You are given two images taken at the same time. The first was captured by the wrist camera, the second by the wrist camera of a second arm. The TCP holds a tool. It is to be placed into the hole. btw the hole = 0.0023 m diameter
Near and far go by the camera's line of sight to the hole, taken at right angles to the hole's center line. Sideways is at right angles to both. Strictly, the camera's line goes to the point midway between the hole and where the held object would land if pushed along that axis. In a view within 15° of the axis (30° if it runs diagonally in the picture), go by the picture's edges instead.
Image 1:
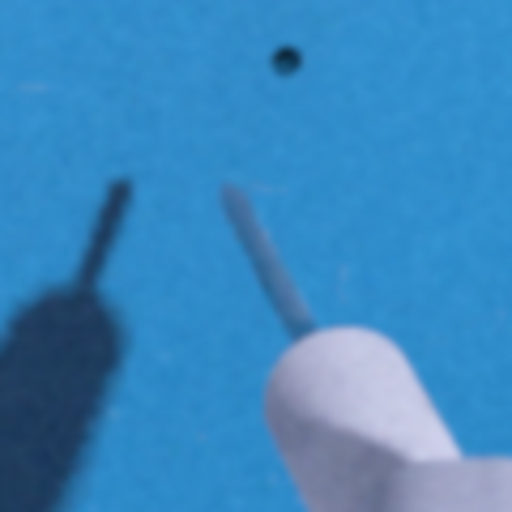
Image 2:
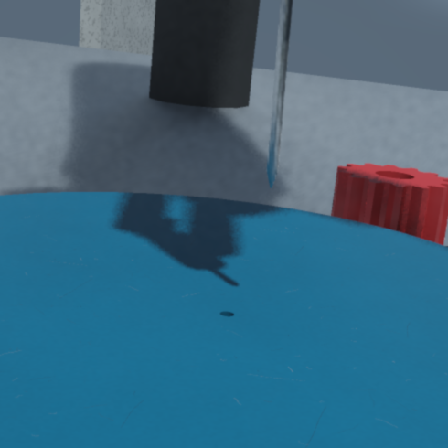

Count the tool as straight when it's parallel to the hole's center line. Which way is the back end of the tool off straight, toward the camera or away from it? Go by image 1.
Away from the camera, by 1.5°.
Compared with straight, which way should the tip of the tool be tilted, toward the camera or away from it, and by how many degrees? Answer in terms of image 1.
Away from the camera, 1.5°
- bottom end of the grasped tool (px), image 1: (223, 182)
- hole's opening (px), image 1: (286, 61)
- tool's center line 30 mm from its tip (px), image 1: (330, 383)
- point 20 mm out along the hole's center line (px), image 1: (352, 164)
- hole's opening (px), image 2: (227, 313)
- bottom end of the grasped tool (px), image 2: (270, 188)
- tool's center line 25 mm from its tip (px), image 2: (284, 31)
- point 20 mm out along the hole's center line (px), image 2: (239, 194)
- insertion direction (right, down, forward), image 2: [-0.09, 0.96, 0.28]
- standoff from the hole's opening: 19.9 mm
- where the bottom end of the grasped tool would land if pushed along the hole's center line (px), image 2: (258, 301)
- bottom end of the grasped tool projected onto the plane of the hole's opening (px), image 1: (165, 77)
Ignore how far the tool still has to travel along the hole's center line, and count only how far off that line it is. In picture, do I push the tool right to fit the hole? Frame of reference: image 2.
No
